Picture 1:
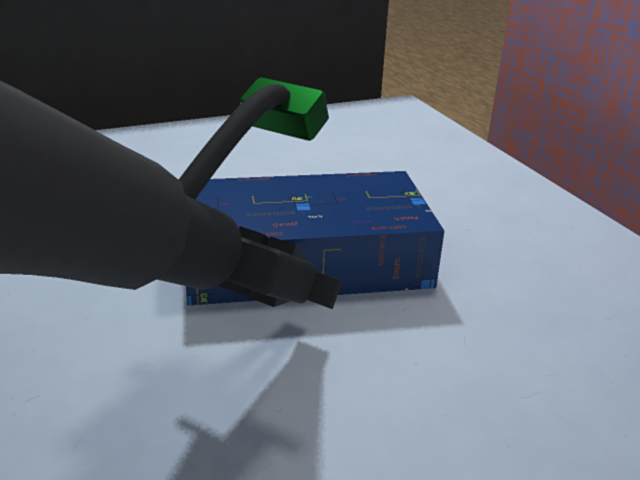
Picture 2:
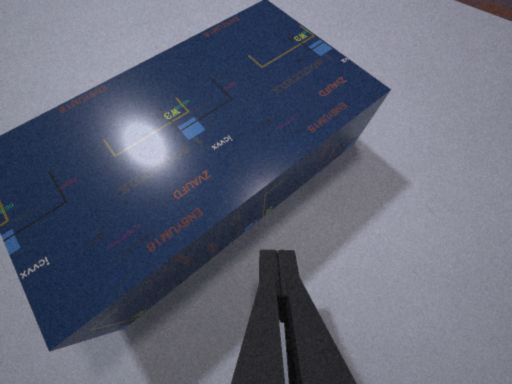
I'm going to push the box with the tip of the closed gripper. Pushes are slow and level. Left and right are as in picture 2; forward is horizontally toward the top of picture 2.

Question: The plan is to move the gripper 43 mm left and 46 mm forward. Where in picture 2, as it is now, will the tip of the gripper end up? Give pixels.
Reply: (203, 186)

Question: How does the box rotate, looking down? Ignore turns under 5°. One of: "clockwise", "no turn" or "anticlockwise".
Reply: clockwise

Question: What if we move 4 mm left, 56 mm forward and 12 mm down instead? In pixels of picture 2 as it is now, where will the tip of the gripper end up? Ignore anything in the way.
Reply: (266, 179)

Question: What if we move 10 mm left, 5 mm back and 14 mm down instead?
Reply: (257, 273)

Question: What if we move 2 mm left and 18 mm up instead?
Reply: (275, 259)

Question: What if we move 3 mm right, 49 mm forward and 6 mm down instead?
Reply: (278, 184)

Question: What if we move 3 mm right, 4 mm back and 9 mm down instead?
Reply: (280, 272)

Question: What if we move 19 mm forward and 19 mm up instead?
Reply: (277, 219)
